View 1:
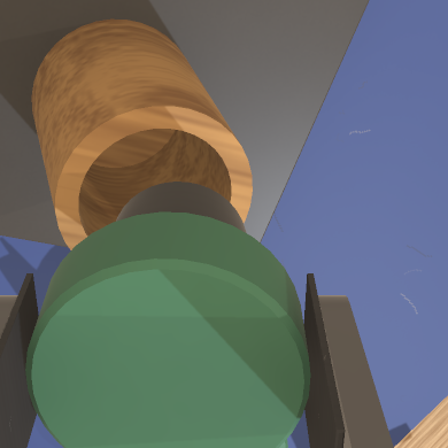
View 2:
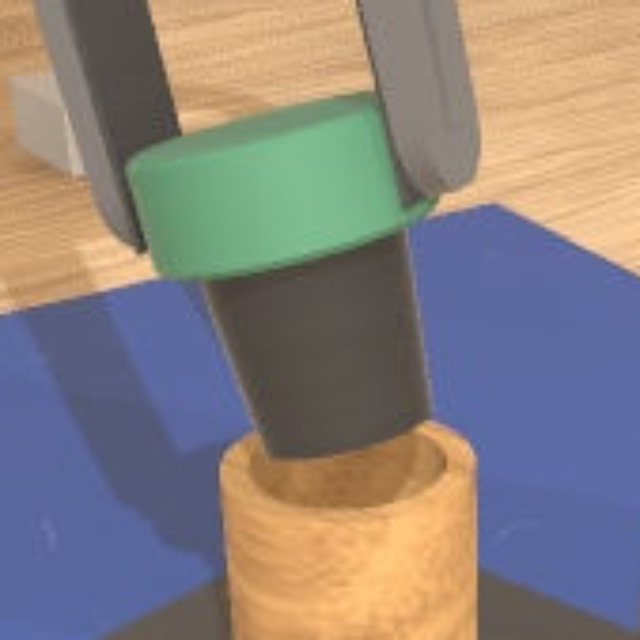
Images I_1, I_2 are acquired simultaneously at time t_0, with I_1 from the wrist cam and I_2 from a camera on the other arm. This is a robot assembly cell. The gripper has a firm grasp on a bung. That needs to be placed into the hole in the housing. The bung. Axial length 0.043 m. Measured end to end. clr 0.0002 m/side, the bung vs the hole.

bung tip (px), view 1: (179, 244)
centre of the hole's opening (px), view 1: (156, 201)
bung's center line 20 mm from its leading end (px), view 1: (175, 301)
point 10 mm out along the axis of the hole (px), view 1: (167, 228)
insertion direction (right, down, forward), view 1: [-0.26, -0.61, 0.75]
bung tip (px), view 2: (348, 430)
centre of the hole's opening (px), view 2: (347, 463)
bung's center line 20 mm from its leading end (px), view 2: (313, 293)
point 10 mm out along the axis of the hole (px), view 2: (344, 401)
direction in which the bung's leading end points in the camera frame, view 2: [0.23, 0.90, 0.36]
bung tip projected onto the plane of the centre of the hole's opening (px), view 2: (350, 480)
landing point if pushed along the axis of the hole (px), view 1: (170, 222)

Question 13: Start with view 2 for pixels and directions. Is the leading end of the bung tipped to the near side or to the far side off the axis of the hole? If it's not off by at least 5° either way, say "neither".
near side

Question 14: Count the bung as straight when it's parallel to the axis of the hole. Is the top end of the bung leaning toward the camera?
No

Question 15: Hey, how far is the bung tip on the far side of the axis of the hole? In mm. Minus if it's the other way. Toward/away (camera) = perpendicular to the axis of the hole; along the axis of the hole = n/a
-5.5

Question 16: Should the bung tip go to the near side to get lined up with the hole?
no

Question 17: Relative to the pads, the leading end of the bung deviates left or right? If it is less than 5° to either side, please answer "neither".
neither
